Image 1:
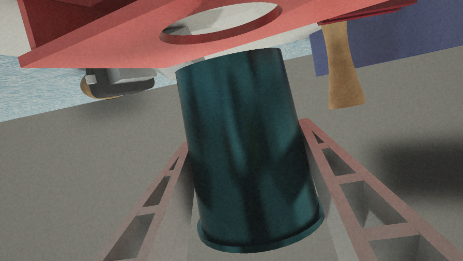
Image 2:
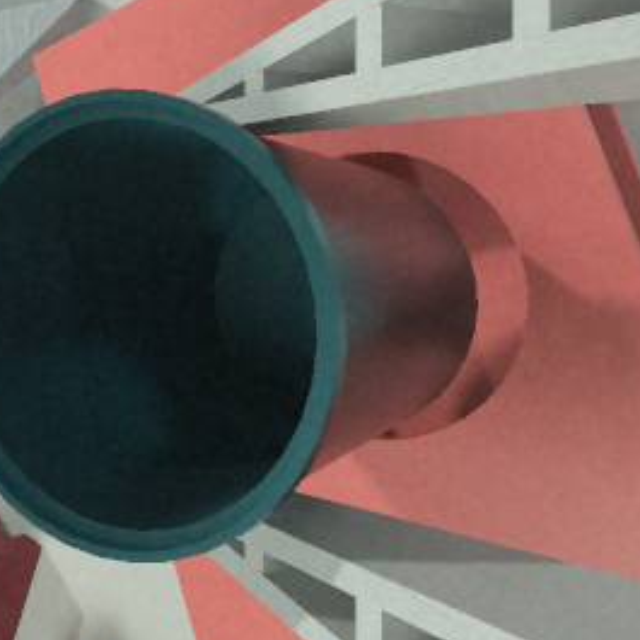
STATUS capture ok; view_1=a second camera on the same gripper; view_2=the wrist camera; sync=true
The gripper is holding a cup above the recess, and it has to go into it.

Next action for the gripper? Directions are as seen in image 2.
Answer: It's lined up and straight, so push it straight in.
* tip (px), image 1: [227, 62]
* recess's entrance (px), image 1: [220, 26]
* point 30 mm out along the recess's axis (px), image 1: [239, 117]
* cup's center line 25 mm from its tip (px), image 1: [242, 136]
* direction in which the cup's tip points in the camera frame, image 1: [-0.21, -0.97, -0.11]
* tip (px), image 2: [333, 297]
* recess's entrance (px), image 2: [367, 295]
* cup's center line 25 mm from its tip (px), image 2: [246, 307]
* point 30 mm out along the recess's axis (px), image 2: [272, 306]
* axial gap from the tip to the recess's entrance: 11.4 mm
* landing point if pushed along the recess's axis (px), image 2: [366, 294]
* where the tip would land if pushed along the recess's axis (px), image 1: [220, 27]
